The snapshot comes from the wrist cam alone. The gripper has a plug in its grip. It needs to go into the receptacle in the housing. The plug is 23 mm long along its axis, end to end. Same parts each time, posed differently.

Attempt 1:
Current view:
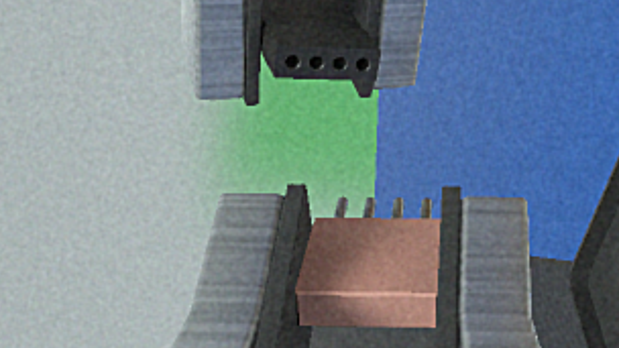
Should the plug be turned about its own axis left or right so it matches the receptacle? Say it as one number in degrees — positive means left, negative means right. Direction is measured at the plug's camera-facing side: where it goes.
-11
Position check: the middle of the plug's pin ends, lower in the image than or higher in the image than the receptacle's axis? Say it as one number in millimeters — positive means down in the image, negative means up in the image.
6.0
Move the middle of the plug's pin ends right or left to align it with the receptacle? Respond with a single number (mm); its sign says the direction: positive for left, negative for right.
-0.9
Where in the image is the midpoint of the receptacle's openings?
[328, 63]

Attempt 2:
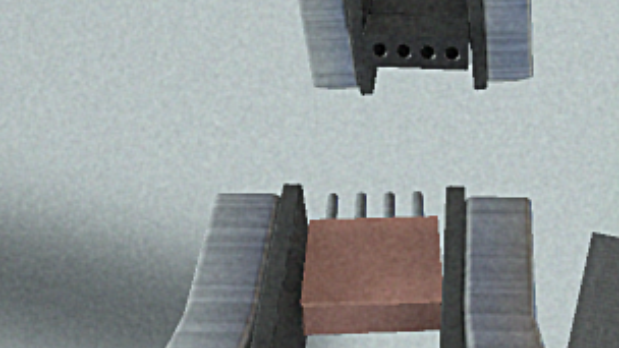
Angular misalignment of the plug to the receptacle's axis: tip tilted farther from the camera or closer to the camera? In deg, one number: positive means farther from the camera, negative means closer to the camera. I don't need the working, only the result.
-4
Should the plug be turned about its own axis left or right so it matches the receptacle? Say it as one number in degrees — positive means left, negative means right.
-2
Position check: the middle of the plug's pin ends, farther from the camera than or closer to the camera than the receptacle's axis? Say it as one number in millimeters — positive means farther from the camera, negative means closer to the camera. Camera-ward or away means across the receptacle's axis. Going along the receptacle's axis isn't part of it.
8.8
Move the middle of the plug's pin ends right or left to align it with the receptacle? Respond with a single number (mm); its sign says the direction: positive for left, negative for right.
-2.1
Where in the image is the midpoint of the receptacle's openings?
[415, 52]

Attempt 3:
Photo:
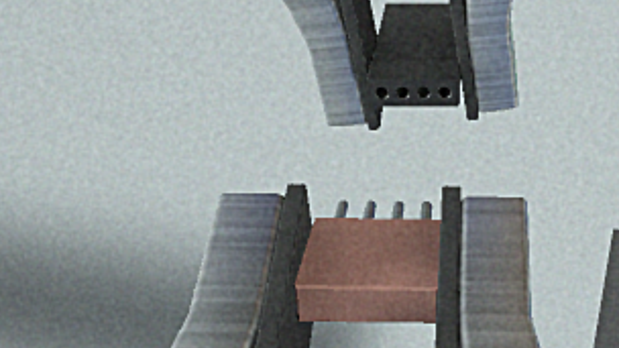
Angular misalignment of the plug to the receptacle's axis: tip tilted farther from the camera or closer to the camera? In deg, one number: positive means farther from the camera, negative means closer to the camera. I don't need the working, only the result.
3
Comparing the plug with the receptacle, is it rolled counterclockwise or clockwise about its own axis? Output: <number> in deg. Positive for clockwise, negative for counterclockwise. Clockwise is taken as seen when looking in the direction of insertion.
2
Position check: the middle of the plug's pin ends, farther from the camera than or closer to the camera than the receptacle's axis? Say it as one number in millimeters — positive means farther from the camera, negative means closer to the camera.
-5.0
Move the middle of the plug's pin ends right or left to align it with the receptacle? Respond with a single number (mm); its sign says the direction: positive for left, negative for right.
-1.5
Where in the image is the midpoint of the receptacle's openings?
[413, 93]
